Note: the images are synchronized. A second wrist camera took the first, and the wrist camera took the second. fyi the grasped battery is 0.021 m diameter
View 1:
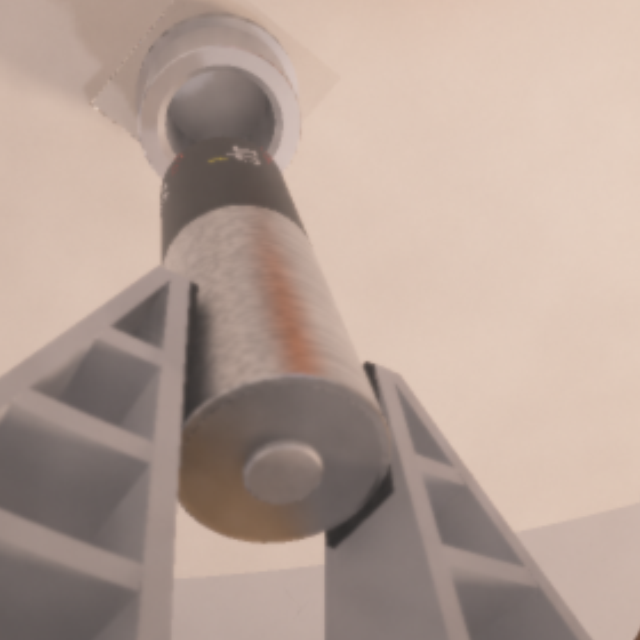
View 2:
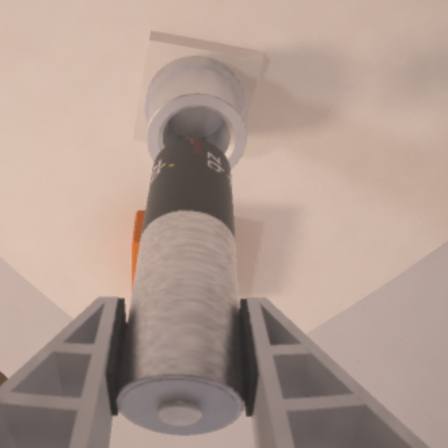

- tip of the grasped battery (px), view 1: (222, 195)
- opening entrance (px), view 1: (220, 126)
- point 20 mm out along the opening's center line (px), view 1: (223, 159)
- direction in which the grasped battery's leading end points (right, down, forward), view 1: [-0.13, -0.27, 0.95]
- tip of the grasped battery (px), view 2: (191, 172)
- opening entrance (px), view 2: (196, 140)
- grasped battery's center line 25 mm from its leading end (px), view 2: (188, 233)
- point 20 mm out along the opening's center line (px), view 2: (198, 174)
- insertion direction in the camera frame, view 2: [-0.01, -0.55, 0.84]
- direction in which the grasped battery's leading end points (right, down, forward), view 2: [0.03, -0.56, 0.83]
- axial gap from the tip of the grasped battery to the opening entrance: 25.2 mm
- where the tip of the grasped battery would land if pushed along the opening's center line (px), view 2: (190, 128)
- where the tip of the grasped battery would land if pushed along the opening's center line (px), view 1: (218, 149)
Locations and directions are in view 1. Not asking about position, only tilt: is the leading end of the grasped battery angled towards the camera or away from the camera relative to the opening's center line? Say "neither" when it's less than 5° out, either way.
neither
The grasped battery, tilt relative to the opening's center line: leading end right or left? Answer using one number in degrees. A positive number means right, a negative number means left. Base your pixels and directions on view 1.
-2
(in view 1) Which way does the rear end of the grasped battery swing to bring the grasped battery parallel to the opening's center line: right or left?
left
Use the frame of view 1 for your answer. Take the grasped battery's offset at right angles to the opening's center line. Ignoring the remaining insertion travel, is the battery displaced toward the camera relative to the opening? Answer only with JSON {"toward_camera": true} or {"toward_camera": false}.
{"toward_camera": false}
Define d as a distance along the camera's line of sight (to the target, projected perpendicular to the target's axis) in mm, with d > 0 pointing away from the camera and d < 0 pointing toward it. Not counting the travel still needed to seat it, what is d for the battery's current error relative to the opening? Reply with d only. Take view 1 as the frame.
4.5
